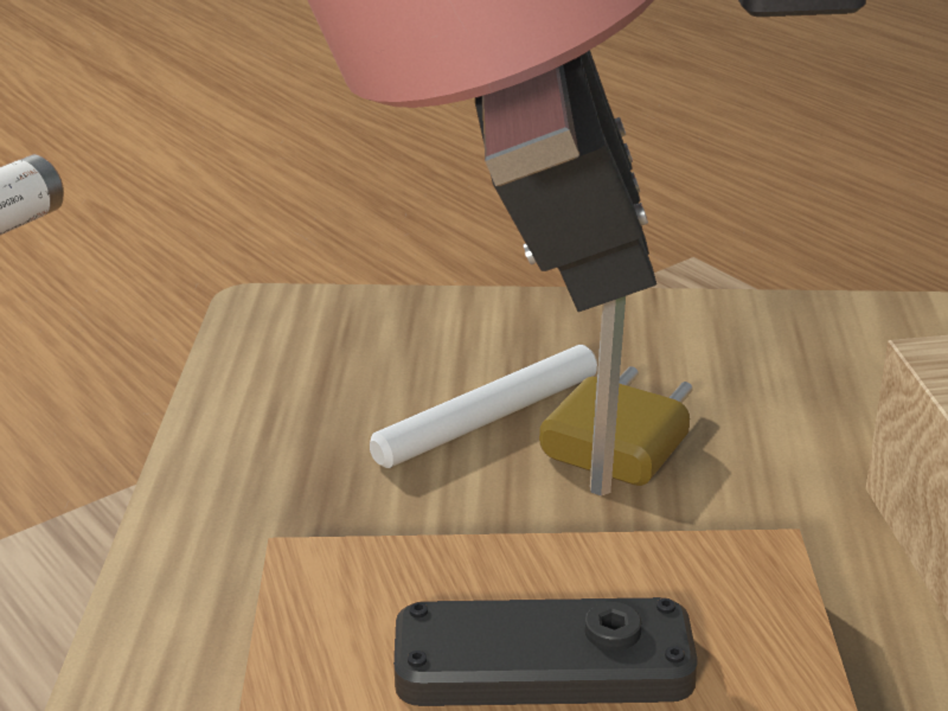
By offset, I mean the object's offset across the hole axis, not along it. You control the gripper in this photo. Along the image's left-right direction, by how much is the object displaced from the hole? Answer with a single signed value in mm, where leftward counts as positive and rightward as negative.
+4 mm
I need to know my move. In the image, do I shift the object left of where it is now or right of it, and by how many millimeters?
Right of it, 4 mm
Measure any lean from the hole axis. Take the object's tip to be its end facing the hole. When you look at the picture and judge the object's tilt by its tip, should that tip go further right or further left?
The tip should go further right.
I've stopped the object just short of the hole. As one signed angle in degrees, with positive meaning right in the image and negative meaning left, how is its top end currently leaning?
2°
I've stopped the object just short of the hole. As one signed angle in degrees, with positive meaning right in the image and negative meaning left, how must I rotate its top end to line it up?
-2°
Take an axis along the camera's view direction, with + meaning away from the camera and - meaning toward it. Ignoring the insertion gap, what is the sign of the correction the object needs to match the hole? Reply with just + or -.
-
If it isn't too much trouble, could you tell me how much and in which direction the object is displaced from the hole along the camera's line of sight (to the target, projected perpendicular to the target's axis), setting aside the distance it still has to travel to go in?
27 mm away from the camera
